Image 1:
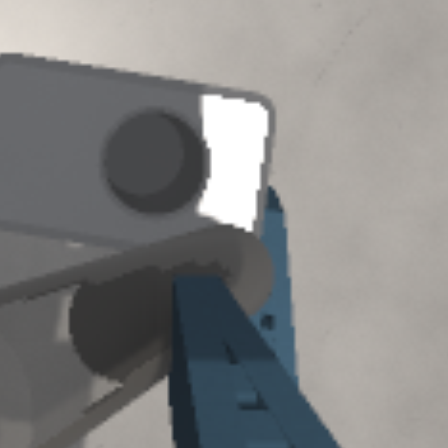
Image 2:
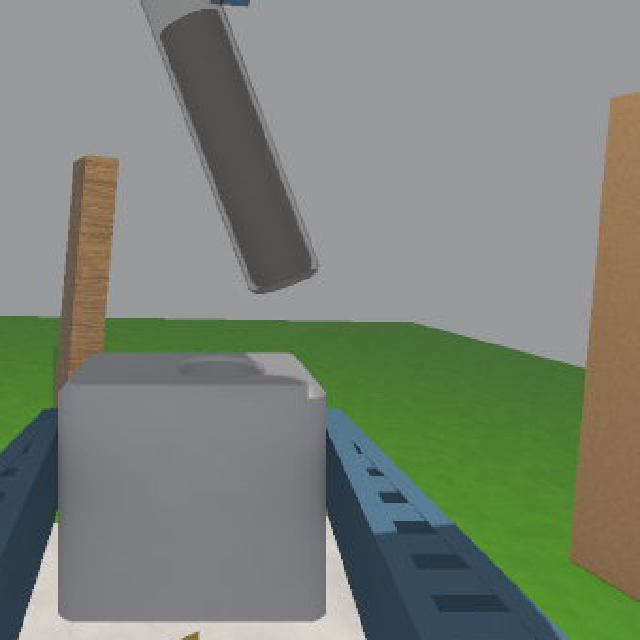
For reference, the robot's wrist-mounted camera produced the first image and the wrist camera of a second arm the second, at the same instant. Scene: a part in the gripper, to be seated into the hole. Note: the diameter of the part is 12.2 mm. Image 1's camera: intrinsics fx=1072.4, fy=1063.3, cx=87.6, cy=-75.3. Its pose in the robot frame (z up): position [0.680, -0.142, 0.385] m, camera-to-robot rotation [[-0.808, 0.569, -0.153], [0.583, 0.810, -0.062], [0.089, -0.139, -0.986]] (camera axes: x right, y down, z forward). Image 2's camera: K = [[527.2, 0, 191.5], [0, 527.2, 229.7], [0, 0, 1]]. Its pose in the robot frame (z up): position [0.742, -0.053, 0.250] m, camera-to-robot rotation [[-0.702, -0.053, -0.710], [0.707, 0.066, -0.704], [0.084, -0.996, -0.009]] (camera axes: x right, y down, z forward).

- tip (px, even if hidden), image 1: [228, 271]
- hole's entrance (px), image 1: [155, 163]
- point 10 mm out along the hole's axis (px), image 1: [160, 167]
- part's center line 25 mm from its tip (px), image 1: [177, 296]
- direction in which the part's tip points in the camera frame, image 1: [0.35, 0.19, 0.92]
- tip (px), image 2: [285, 281]
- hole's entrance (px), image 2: [219, 366]
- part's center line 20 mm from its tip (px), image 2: [242, 167]
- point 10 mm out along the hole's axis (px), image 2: [219, 312]
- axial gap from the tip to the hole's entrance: 16.9 mm
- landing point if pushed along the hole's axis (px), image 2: [285, 384]
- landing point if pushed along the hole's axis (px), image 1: [213, 253]

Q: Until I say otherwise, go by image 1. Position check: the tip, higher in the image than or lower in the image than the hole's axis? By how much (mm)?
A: 12.9 mm lower

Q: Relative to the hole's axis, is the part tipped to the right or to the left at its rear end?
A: left

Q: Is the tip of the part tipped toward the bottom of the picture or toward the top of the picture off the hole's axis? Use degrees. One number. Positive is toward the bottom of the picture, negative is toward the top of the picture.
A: +2

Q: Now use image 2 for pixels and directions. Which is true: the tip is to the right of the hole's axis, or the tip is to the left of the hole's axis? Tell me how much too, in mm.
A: 11.5 mm right

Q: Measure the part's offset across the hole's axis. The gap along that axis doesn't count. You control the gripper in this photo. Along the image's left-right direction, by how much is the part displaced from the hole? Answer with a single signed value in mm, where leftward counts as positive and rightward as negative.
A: -11.5 mm

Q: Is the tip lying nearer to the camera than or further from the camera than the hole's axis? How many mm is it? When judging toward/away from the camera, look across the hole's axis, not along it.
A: 10.2 mm nearer

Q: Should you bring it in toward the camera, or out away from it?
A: Out away from it
